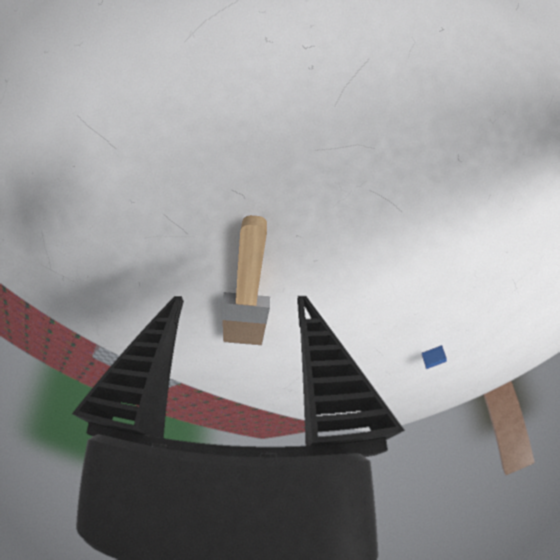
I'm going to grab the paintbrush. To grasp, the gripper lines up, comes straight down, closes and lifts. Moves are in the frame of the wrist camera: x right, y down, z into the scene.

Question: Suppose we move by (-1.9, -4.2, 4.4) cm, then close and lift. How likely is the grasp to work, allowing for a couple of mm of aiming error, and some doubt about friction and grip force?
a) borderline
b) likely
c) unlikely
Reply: a

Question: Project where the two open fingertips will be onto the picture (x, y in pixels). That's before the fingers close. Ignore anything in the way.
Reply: (180, 235) and (264, 232)

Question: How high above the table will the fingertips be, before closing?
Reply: 0.8 cm

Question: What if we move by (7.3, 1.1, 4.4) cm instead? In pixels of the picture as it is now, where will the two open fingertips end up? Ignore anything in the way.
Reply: (310, 311) and (392, 308)

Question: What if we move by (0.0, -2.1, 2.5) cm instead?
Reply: (196, 263) and (294, 261)
